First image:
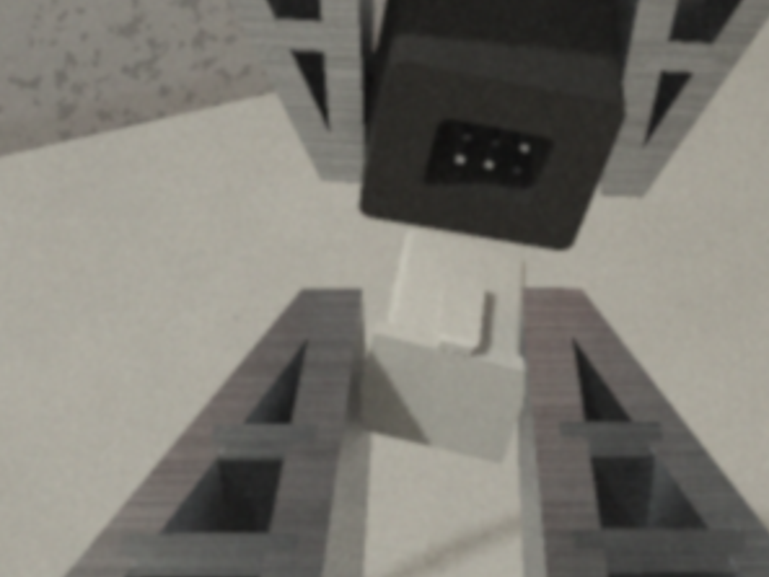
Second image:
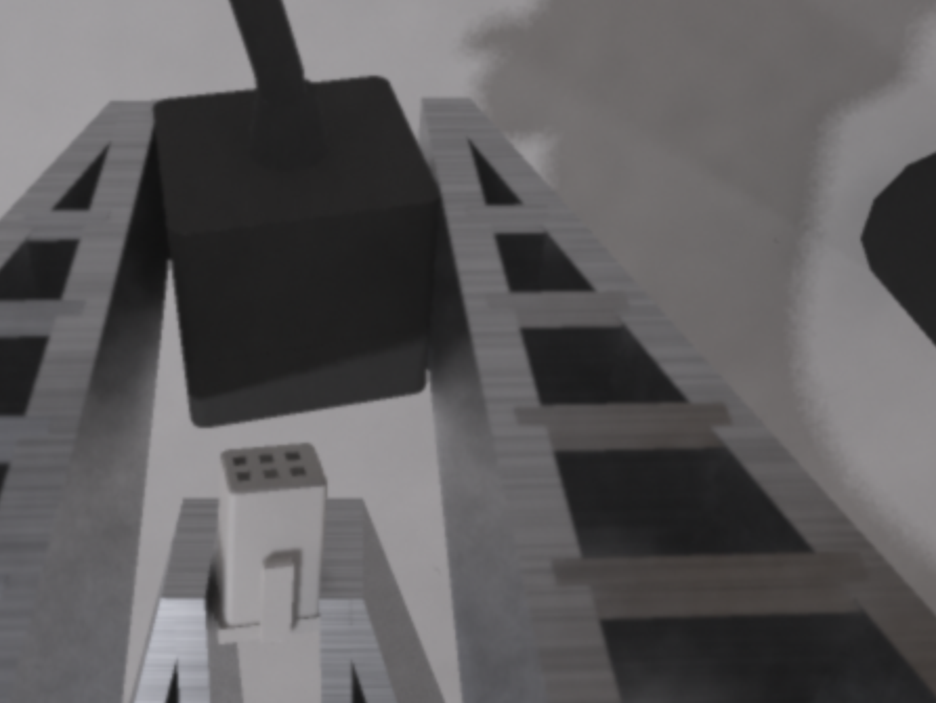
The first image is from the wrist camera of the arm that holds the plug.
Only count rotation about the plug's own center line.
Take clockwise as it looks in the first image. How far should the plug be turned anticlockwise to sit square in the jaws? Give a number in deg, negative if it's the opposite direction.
15

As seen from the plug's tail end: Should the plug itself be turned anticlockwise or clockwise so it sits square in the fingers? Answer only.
Anticlockwise

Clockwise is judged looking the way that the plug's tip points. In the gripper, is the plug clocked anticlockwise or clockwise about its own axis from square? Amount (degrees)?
15 degrees clockwise

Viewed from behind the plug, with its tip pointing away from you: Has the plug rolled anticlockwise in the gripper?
No
